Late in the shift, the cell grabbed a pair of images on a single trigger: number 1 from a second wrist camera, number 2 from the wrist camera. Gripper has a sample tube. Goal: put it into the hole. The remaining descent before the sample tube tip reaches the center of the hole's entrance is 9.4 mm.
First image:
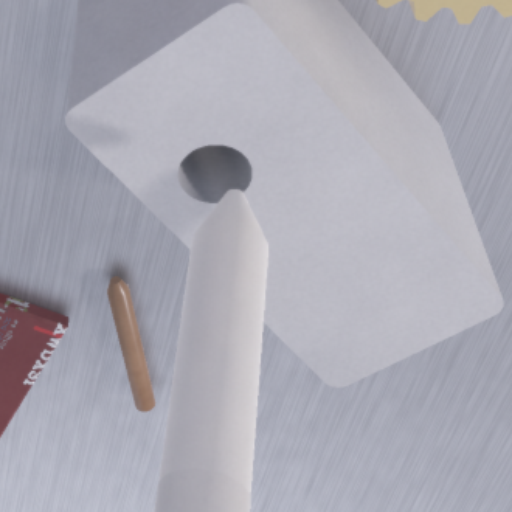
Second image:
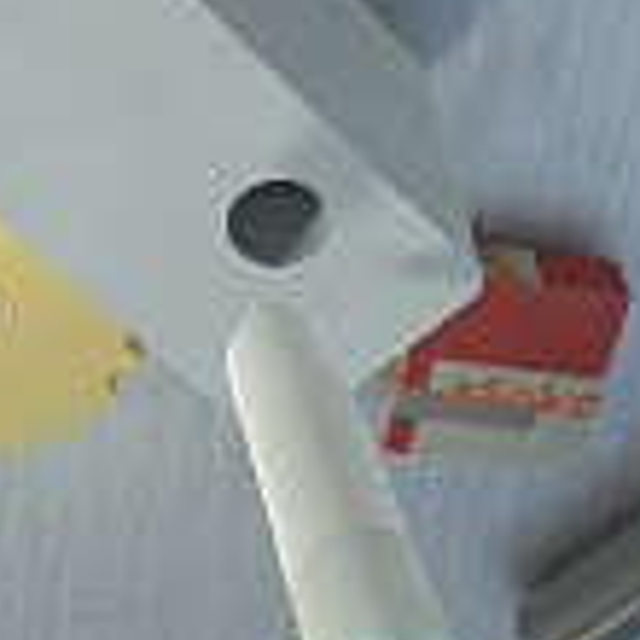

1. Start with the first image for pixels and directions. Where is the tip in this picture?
(235, 195)
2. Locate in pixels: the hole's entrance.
(215, 174)
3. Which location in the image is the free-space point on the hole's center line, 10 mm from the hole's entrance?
(218, 219)
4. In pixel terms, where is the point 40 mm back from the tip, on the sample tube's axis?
(207, 459)
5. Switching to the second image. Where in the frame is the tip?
(263, 310)
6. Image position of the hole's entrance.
(278, 223)
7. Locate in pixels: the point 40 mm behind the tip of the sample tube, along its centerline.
(345, 550)
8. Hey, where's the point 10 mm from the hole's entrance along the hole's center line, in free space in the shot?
(283, 280)
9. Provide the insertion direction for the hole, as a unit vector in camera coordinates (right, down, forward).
[-0.09, -0.38, 0.92]
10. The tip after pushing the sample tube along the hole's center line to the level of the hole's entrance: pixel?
(259, 255)
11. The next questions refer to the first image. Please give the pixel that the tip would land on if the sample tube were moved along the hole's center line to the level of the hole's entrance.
(231, 153)
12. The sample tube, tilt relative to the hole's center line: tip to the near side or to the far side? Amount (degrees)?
Near side, 8°
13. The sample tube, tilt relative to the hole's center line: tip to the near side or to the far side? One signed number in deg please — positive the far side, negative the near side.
-8
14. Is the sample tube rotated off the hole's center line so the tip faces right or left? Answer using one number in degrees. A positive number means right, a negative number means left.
+8
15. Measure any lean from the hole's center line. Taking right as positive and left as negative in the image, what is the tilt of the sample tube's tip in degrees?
8°
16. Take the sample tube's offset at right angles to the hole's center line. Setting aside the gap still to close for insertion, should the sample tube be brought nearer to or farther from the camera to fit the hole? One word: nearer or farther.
farther
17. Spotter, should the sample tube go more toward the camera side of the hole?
No
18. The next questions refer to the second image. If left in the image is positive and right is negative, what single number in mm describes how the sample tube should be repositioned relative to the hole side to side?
-2 mm
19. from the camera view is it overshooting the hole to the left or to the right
to the left
